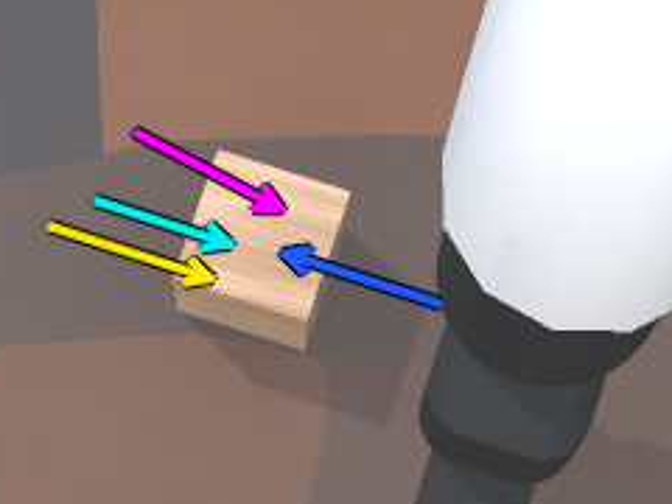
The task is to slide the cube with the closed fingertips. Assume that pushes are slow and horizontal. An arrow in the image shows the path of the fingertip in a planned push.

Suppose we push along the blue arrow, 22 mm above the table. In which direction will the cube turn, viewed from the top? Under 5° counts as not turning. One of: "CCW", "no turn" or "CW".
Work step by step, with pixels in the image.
The push goes from (439, 303) to (284, 253).
In the image, it goes mostly left.
The center of mass is at (262, 252). Projected to the push's height, it's at (262, 246).
The push's line passes through the center of mass.
Pushing left, through the center of mass, slides it with almost no turn.
Answer: no turn
